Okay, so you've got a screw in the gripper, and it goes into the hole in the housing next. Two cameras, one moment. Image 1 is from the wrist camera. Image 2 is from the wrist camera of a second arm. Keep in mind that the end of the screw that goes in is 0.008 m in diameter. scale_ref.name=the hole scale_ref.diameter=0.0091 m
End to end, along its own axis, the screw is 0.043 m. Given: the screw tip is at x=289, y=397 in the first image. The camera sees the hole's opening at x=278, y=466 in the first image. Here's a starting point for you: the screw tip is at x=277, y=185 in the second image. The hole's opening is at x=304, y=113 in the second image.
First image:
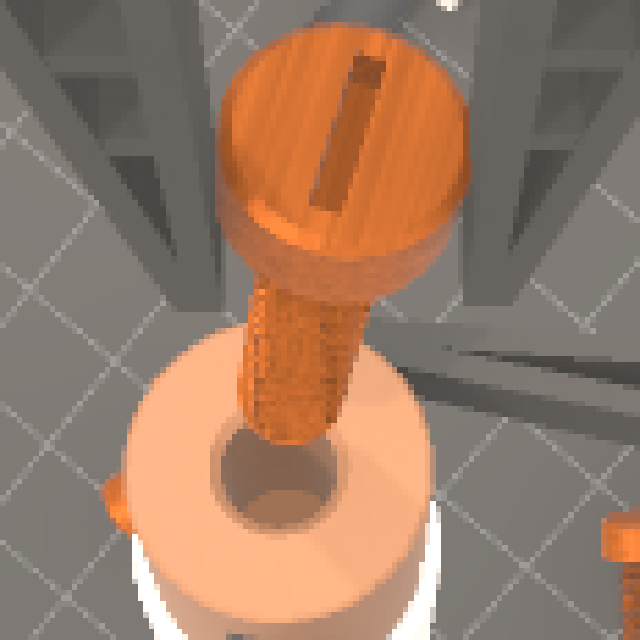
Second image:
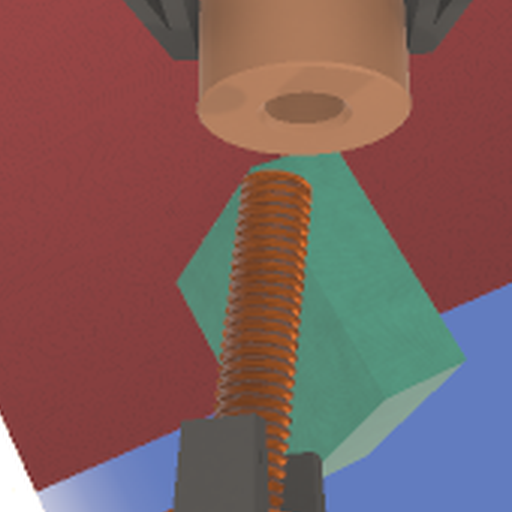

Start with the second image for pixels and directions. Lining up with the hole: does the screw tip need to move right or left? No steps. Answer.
Right

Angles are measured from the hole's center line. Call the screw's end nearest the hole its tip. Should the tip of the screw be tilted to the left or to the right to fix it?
The tip should be tilted to the left.

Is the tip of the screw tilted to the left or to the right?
The tip is tilted to the right.

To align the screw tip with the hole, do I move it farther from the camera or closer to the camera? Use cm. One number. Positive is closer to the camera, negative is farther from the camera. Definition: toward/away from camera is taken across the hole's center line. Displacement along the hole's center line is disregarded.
-0.01
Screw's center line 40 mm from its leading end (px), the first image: x=343, y=156
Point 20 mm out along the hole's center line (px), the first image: x=270, y=394
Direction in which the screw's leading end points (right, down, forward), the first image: [-0.13, 0.39, 0.91]
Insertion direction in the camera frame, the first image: [-0.02, 0.31, 0.95]
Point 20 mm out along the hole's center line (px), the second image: x=309, y=286
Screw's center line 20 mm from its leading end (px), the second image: x=257, y=363
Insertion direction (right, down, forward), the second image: [-0.04, -0.88, 0.48]
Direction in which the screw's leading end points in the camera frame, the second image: [0.06, -0.83, 0.55]
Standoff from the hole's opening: 0.86 cm
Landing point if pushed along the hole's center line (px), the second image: x=276, y=113
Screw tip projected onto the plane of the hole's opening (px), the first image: x=292, y=428
